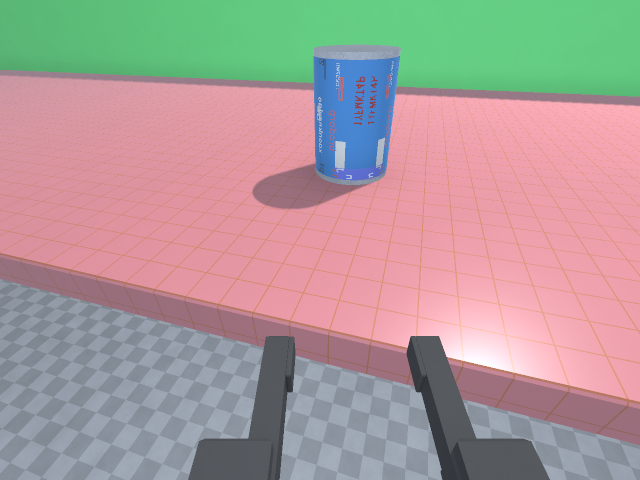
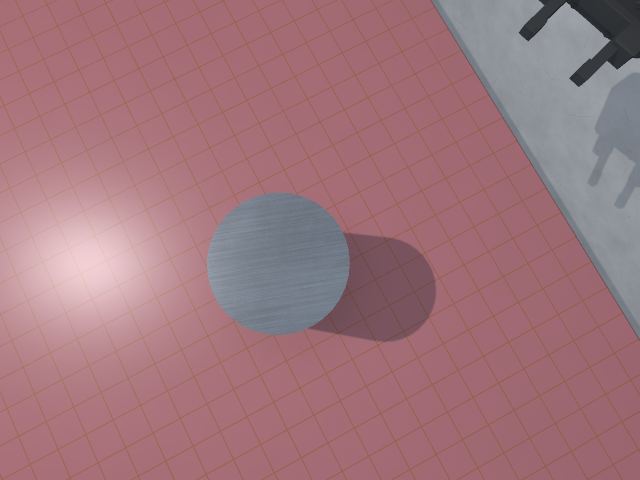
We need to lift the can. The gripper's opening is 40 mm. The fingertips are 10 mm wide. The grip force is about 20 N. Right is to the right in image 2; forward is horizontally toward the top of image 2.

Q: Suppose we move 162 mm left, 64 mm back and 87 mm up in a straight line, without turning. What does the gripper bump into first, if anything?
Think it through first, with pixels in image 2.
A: Path of the gripper's tip: (551, 56) to (331, 80)
Height above the table: 38 mm to 125 mm
Nothing is in the way.
Answer: Nothing
